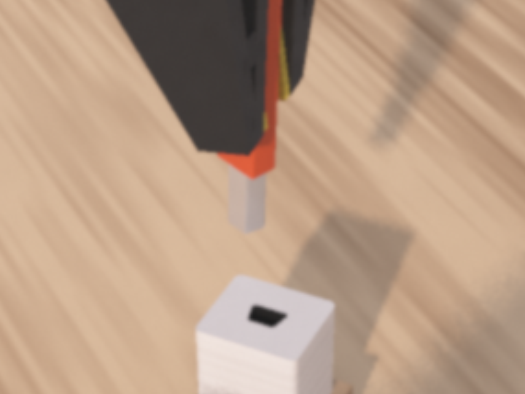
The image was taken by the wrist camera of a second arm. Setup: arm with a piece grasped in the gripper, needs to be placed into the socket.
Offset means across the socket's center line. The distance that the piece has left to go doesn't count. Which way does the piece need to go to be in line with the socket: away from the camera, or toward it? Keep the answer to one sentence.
It needs to go toward the camera.

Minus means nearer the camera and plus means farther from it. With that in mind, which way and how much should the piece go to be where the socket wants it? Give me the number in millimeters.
-3.8 mm

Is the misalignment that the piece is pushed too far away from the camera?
Yes

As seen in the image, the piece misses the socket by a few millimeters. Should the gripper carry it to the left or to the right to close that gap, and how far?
To the right, 2.2 mm

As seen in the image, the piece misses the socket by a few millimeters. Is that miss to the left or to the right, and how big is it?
To the left, 2.2 mm

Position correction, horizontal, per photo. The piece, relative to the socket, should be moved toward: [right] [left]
Right

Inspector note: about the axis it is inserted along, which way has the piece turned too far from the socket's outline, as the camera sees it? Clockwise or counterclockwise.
clockwise

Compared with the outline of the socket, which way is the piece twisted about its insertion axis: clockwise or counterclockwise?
It's twisted clockwise.

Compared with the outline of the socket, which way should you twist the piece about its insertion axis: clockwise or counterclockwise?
Twist it counterclockwise.
